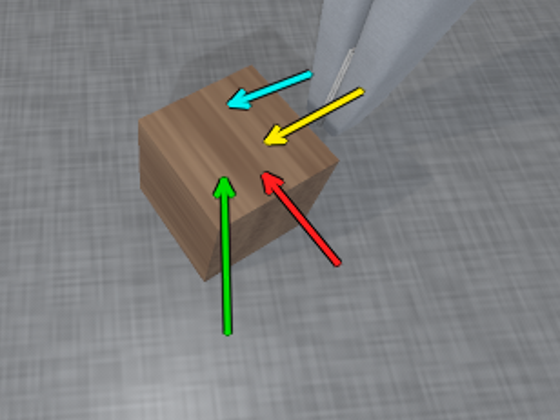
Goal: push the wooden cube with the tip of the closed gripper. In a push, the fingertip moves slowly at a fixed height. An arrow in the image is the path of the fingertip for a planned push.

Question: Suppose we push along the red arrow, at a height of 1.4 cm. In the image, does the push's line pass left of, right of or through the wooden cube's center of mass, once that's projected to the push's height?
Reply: Right of it

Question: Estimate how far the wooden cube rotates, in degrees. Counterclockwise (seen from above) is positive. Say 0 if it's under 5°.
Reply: 34
